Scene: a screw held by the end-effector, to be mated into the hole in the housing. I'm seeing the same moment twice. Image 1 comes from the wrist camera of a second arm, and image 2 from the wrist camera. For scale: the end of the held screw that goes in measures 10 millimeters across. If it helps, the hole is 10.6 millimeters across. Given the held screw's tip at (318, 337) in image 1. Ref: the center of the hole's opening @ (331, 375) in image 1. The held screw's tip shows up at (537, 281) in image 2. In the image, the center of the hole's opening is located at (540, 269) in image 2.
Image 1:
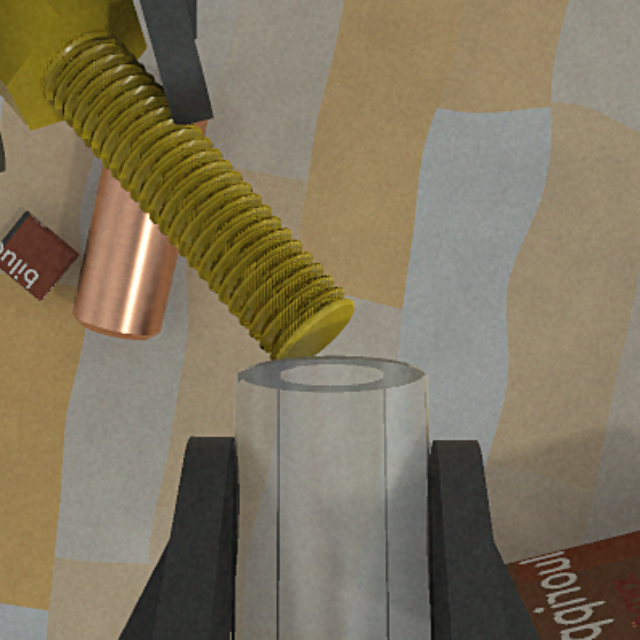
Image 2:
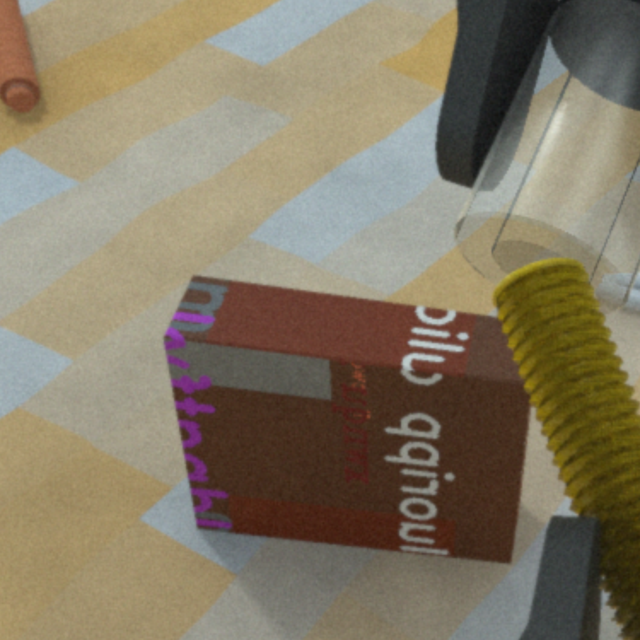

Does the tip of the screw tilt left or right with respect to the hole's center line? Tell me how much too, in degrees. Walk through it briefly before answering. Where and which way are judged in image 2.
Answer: Tip at (537, 281)
20 mm back along its center line: (608, 463)
If it were straight, that would be at (461, 462)
The difference has a component of 136.0 px right
At about 10.71 px/mm, that's 136.0 / 10.71 = 12.7 mm
Its rear end leans asin(12.7 / 20) = 39° that way, so its tip points left
Answer: Left, 39°

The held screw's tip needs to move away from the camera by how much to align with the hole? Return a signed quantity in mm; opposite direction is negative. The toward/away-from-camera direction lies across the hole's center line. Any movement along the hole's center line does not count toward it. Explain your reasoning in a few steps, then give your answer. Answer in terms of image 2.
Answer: Image 2: tip at (537, 281), hole at (540, 269)
Image 1: tip at (318, 337), hole at (331, 375)
Let g be the gap along the axis, d the offset away from image 2's camera, and s the offset to the right in image 2
s ≈ 0.2 mm
In image 2 it looks 1.2 mm out along the axis: 0.91 g + 0.42 d = 1.2
In image 1 it looks 3.6 mm out along the axis: 0.98 g - 0.19 d - 0.05 s = 3.6
Solving: g = 3.0 mm, d = -3.6 mm
Answer: 3.6

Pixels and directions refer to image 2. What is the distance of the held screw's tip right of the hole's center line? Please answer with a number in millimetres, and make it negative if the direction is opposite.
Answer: 0.2
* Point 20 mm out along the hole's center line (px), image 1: (330, 182)
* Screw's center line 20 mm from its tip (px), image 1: (191, 192)
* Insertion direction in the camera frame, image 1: [0.01, 0.98, -0.21]
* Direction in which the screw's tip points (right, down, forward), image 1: [0.64, 0.73, -0.23]
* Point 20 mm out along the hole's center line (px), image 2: (466, 442)
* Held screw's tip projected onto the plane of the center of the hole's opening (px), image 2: (548, 256)
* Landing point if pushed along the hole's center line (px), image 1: (318, 368)

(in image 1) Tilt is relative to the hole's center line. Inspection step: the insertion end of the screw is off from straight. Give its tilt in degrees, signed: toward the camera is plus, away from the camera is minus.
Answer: 6°

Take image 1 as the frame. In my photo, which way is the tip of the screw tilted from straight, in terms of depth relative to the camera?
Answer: Toward the camera

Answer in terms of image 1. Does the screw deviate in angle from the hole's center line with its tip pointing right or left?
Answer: Right

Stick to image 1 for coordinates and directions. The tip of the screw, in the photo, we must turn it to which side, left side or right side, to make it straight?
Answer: left
